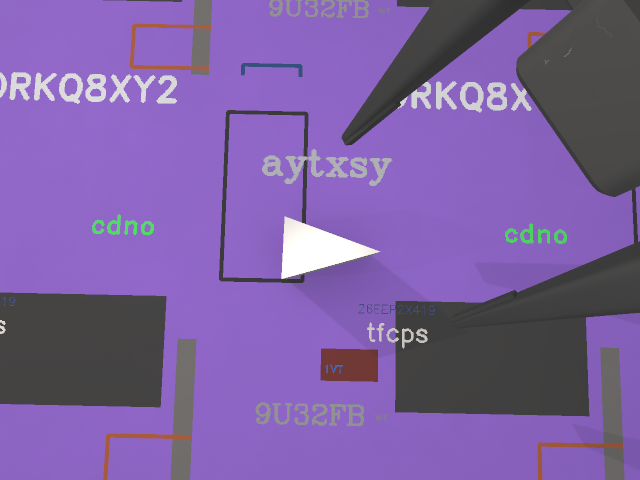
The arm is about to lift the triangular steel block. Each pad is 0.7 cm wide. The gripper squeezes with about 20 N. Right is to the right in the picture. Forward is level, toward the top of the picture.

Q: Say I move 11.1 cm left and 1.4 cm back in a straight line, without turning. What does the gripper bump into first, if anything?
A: Nothing
